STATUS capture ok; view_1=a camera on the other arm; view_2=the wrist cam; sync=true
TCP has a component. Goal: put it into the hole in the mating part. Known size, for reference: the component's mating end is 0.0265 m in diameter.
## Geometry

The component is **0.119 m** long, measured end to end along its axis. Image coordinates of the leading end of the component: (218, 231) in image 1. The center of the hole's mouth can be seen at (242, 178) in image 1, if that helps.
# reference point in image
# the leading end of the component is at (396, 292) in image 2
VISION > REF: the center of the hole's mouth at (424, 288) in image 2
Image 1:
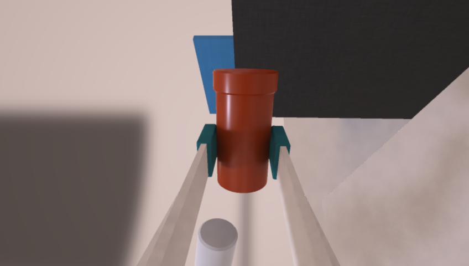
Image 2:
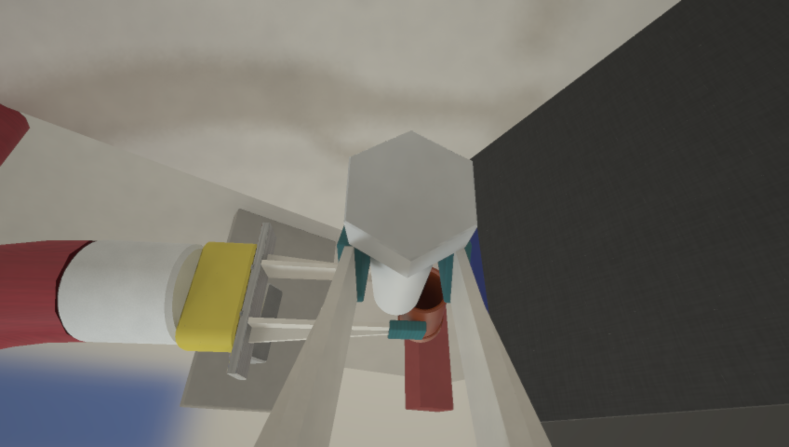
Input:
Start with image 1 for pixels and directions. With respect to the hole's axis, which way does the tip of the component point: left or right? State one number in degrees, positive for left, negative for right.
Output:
-7.7
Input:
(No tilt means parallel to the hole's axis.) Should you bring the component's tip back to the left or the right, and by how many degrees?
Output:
The left, 7.7°
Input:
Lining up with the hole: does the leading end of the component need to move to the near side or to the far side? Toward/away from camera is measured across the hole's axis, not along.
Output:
far side
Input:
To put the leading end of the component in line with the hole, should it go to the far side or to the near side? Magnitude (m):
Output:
0.017 m to the far side
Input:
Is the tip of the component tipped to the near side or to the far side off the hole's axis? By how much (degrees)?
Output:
3.4° to the near side
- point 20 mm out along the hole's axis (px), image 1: (241, 202)
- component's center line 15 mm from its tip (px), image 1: (215, 247)
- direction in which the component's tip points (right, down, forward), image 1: [0.15, -0.90, -0.40]
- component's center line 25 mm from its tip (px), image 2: (398, 281)
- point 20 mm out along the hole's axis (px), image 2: (425, 276)
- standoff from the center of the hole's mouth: 0.030 m
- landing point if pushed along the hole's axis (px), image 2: (397, 309)
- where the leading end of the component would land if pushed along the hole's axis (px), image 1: (217, 193)
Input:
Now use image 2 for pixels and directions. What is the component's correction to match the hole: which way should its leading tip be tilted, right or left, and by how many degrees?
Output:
Right, 3.4 degrees
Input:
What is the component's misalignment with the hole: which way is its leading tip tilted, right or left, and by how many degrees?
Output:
Left, 3.4 degrees
